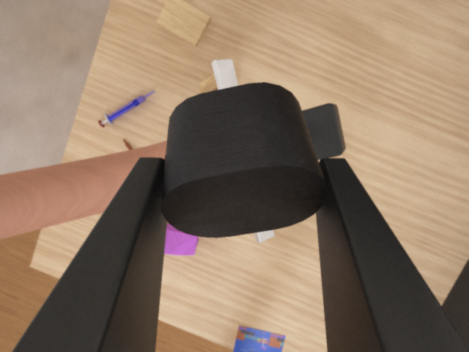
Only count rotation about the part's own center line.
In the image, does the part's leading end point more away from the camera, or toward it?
away
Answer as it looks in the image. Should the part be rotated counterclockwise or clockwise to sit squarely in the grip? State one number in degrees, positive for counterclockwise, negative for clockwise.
-10
